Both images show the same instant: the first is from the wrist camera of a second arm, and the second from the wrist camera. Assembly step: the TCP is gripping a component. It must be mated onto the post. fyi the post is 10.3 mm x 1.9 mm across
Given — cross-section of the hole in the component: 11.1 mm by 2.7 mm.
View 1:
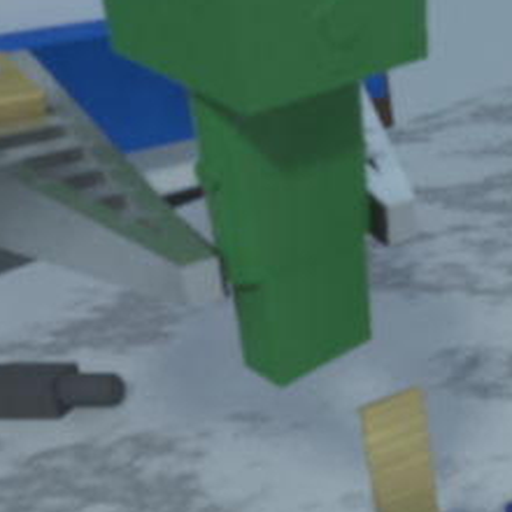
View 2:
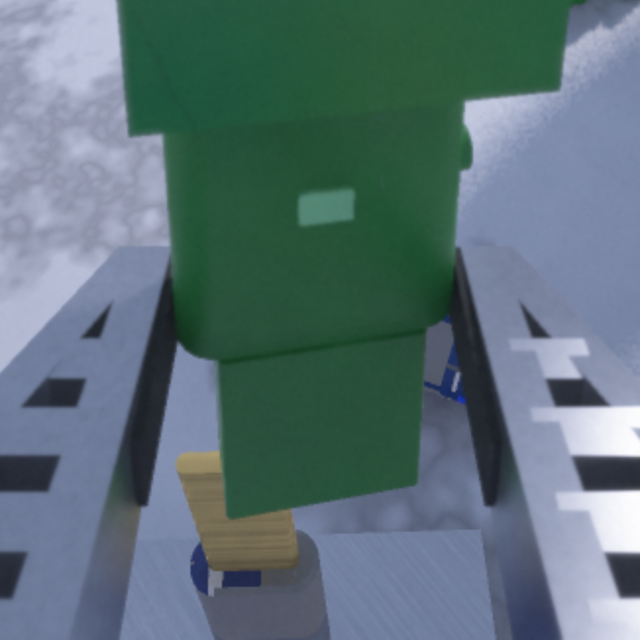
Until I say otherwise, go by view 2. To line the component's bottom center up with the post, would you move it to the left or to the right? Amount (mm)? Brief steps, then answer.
Bottom at (316, 462), post at (228, 461)
Gap along the axis ≈ 8.8 mm
Pushed straight on, it lands at (321, 505)
Its miss has a component of 83.1 px to the right
Scale that way ≈ 10.85 px/mm
Offset = 83.1 / 10.85 = 7.7 mm
Answer: 7.7 mm left

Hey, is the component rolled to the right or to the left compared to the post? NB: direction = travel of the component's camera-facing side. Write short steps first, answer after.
Across its bottom, its midline runs from (222, 478) to (406, 446)
Matched to the post, that would run from (222, 462) to (410, 462)
So it's rolled about 11° to the right
Answer: right

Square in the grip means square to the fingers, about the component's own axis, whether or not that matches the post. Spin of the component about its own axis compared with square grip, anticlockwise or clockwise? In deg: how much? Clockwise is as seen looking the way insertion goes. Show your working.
Across its bottom, its midline runs from (222, 478) to (406, 446)
Square in the fingers, that would run from (222, 462) to (410, 462)
So it's rolled about 11° anticlockwise
Answer: 11° anticlockwise

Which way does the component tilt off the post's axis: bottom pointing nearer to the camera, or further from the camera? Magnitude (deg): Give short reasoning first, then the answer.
Bottom at (316, 462)
30 mm back along its center line: (316, 169)
If it were straight, that would be at (289, 254)
The difference has a component of 86.0 px further from the camera
At about 12.03 px/mm, that's 86.0 / 12.03 = 7.1 mm
Its back end leans asin(7.1 / 30) = 14° that way, so its bottom points nearer to the camera
Answer: 14° nearer

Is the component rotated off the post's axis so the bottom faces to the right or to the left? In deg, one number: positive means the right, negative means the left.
-7

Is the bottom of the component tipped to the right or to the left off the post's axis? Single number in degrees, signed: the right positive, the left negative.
-7

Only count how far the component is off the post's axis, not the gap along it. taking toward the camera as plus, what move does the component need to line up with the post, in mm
-6.1 mm

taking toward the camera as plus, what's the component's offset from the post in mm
+6.1 mm
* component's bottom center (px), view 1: (310, 352)
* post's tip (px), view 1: (390, 398)
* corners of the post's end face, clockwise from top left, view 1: (356, 407), (416, 385), (424, 389), (363, 411)
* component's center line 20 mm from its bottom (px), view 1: (295, 224)
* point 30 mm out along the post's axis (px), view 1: (359, 192)
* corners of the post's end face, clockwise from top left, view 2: (177, 452), (281, 448), (280, 470), (175, 474)
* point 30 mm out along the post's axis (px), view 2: (182, 280)
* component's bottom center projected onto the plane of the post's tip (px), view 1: (320, 409)
